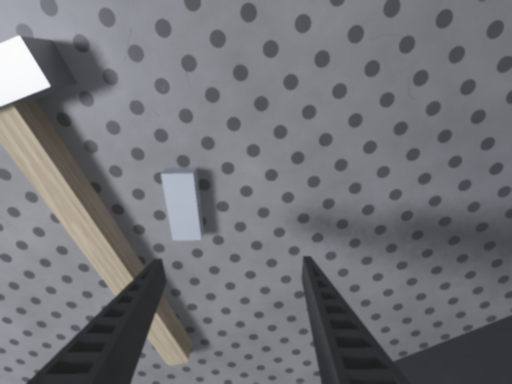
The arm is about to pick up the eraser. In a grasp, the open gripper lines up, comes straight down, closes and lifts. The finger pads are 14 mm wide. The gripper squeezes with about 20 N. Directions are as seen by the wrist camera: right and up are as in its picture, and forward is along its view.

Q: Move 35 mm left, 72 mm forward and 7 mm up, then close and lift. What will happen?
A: It's held firmly, and lifts cleanly.
